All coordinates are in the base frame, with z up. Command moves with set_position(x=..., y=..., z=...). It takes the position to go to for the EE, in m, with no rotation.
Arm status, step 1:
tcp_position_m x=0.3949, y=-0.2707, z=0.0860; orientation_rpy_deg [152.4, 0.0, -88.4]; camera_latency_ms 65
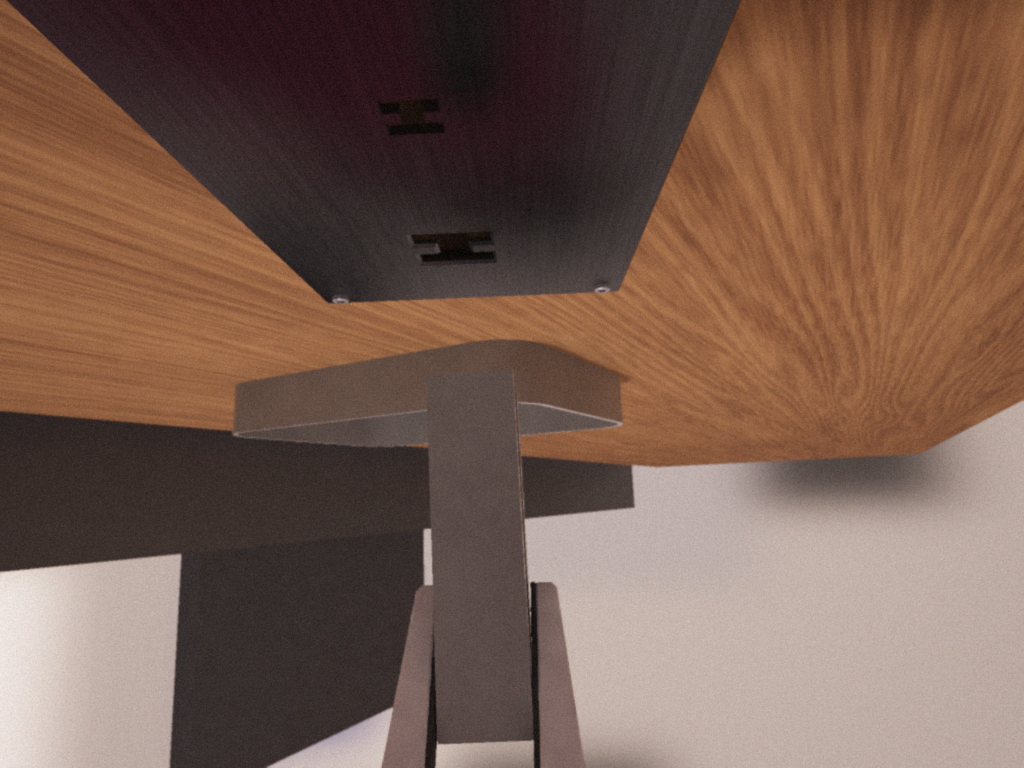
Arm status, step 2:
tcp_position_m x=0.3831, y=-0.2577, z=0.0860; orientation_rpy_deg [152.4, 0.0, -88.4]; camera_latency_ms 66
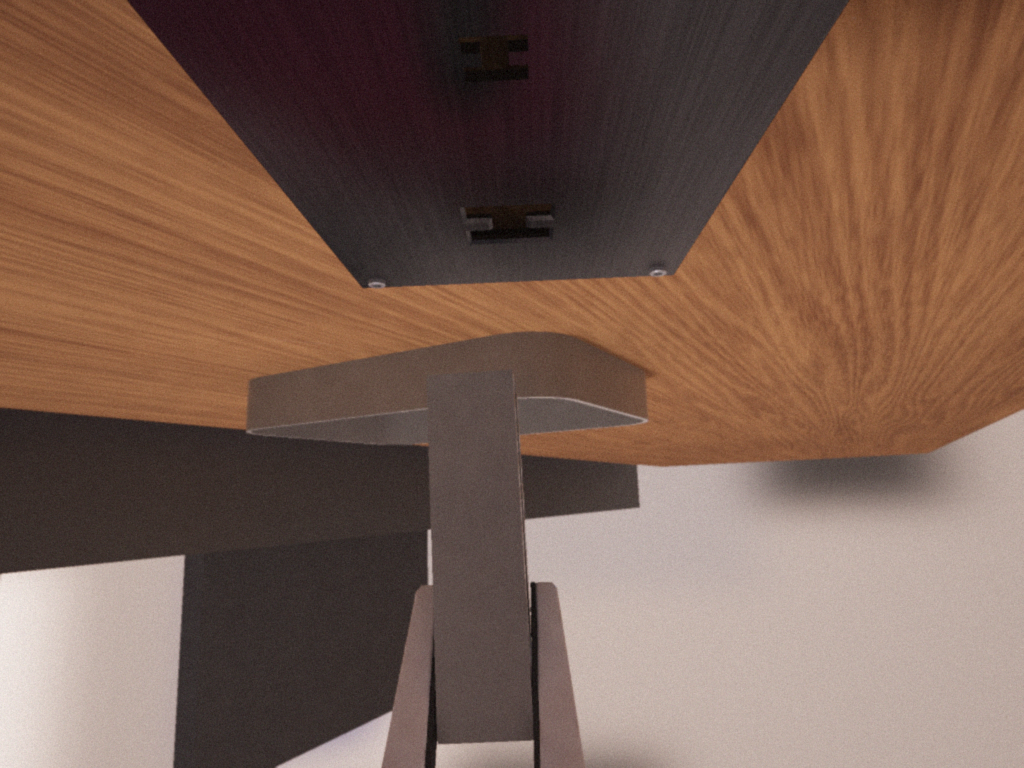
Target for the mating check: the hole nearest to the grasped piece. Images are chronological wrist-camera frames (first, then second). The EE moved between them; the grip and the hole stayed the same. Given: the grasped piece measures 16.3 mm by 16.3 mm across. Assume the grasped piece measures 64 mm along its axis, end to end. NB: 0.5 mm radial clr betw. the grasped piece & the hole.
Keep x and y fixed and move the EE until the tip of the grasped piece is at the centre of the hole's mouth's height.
set_position(x=0.3831, y=-0.2577, z=0.0529)
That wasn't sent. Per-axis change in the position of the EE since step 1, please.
x=-0.0118, y=0.0130, z=0.0000
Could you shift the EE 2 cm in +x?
set_position(x=0.4031, y=-0.2577, z=0.0860)
